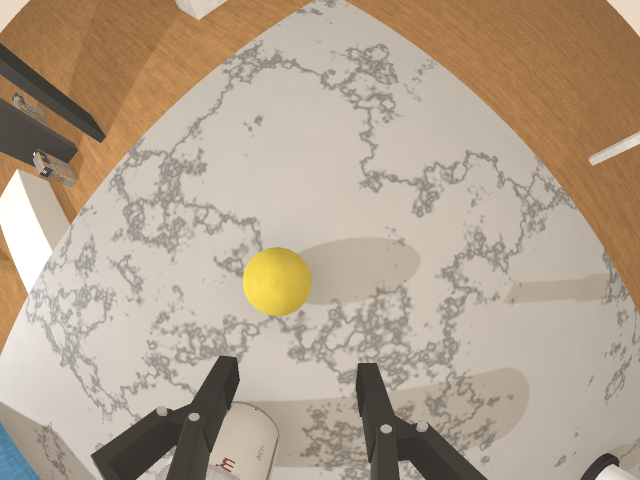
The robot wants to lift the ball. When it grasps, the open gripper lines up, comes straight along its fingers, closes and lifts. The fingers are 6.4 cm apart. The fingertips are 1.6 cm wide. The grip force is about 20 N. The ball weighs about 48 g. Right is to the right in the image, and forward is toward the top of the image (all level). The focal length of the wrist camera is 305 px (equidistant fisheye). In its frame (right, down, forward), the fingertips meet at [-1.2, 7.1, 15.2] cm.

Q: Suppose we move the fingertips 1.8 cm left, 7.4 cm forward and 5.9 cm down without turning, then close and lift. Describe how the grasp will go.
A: It slips out as the fingers close.

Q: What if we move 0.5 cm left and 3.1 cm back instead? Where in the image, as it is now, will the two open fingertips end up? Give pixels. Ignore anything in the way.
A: [233, 418] and [346, 425]

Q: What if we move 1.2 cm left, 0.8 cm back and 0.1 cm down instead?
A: [218, 380] and [333, 389]

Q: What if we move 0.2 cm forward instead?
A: [238, 365] and [356, 371]

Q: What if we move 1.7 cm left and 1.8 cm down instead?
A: [219, 358] and [324, 365]

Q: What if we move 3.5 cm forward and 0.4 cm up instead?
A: [235, 306] and [358, 311]

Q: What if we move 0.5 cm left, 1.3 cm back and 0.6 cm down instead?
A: [234, 386] and [346, 392]
